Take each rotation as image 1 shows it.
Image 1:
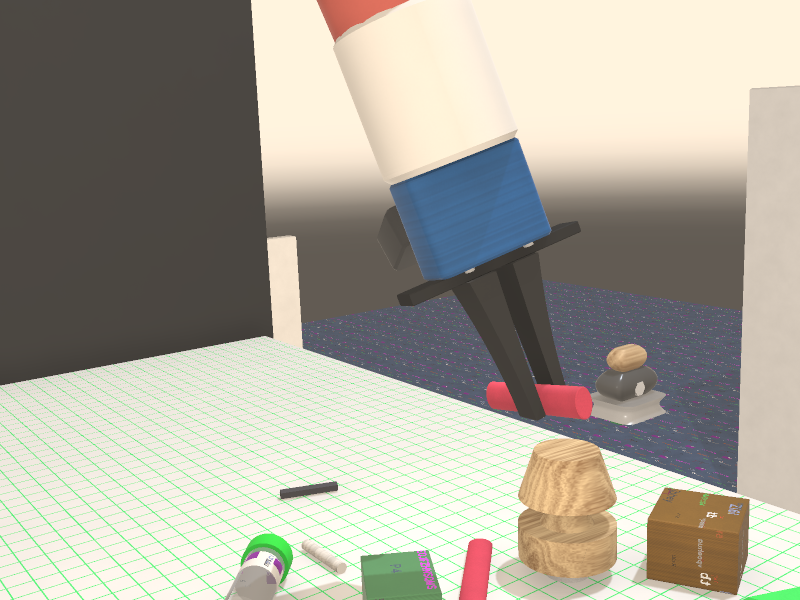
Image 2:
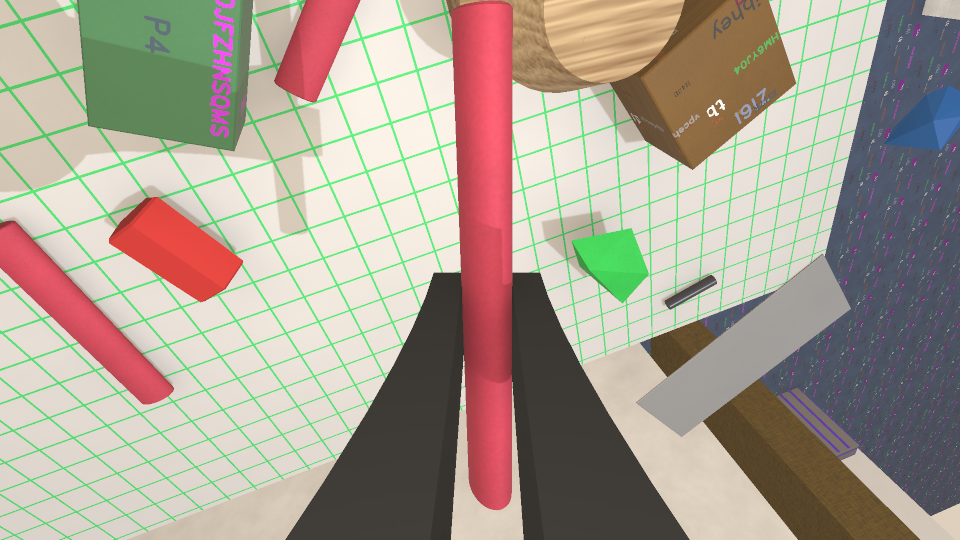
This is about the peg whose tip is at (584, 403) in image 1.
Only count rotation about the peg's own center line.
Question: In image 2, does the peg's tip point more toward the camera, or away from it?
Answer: Away
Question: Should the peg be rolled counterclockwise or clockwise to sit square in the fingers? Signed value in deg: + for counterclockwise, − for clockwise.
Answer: 16
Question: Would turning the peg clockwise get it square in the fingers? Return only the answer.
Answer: No
